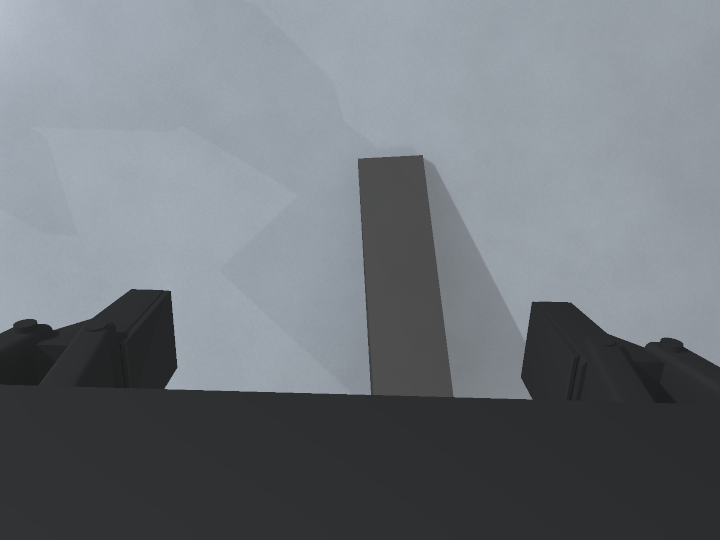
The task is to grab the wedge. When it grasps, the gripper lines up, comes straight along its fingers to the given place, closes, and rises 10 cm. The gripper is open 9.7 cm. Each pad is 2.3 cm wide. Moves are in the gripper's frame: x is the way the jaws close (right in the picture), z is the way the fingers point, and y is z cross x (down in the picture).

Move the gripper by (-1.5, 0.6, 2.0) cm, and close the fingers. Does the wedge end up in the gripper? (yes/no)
yes

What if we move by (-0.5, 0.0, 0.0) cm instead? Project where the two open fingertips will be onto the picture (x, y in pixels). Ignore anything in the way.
(155, 329) and (506, 339)
